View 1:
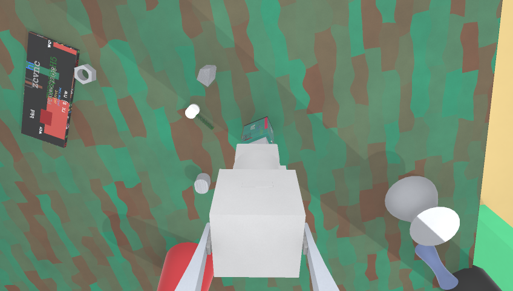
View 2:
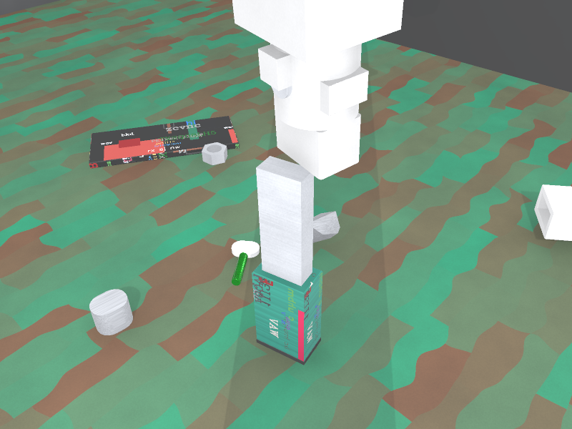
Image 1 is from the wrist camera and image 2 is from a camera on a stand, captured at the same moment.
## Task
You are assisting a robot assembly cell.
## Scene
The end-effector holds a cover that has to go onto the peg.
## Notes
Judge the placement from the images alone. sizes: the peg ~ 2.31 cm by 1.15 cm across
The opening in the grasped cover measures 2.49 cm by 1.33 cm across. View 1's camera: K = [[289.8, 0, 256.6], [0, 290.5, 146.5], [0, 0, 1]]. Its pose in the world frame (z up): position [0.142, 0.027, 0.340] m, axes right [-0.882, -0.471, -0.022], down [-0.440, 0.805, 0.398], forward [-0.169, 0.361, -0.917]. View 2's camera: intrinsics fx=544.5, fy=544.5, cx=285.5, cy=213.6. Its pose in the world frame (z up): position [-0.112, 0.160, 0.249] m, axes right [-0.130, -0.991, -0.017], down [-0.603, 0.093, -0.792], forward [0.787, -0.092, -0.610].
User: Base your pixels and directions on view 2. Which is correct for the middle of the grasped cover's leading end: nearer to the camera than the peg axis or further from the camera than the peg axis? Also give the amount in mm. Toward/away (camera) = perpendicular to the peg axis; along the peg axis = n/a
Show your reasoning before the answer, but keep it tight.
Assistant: View 2: leading end at x=317, y=154, peg at x=284, y=168
View 1: leading end at x=257, y=155, peg at x=256, y=173
Let g be the gap along the axis, d the offset away from view 2's camera, and s the offset to the right in view 2
s ≈ 14.3 mm
In view 2 it looks 6.2 mm out along the axis: 0.84 g + 0.54 d - 0.02 s = 6.2
In view 1 it looks -0.4 mm across the axis (right is positive): -0.83 d + 0.56 s = -0.4
Solving: g = 1.2 mm, d = 10.1 mm
=> 10.1 mm further
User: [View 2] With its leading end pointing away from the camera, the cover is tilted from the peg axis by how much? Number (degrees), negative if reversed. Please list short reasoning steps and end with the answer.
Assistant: Leading end at x=317, y=154
50 mm back along its center line: x=315, y=48
If it were straight, that would be at x=319, y=46
The difference has a component of 2.3 px nearer to the camera
At about 0.93 px/mm, that's 2.3 / 0.93 = 2.5 mm
Its rear end leans asin(2.5 / 50) = 3° that way, so its leading end points further from the camera
=> 3
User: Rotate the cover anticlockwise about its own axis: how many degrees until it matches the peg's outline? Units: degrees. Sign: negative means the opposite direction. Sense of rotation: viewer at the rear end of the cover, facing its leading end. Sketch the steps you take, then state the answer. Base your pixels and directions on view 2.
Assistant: Across its leading end, its midline runs from x=297, y=163 to x=336, y=145
Matched to the peg, that would run from x=304, y=167 to x=328, y=142
So it's rolled about 24° clockwise
=> 24
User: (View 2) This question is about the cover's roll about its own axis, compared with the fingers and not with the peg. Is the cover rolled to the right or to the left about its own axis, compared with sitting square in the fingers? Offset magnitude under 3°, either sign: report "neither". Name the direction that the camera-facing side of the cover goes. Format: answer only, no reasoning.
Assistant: neither
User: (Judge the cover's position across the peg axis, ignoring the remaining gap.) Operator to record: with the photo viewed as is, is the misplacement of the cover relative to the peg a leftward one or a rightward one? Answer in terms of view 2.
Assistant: Rightward
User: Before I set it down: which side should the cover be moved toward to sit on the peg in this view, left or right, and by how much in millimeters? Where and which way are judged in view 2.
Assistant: Left, 14.3 millimeters
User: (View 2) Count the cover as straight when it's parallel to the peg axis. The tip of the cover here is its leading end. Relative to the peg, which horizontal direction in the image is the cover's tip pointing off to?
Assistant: Right
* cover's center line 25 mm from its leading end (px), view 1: x=257, y=171
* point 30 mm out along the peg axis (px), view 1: x=255, y=192
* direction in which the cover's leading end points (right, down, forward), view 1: [0.00, -0.45, 0.89]
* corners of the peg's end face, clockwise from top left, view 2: x=256, y=167, x=269, y=155, x=314, y=169, x=301, y=182
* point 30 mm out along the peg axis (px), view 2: x=283, y=106
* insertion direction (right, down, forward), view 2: [0.02, 0.79, 0.61]
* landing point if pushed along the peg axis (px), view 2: x=316, y=156
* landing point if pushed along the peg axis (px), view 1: x=257, y=155
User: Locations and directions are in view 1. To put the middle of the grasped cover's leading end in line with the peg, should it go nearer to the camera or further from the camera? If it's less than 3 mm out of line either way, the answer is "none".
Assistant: further
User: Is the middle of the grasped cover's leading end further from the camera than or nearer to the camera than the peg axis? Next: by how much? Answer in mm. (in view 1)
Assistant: 17.6 mm nearer
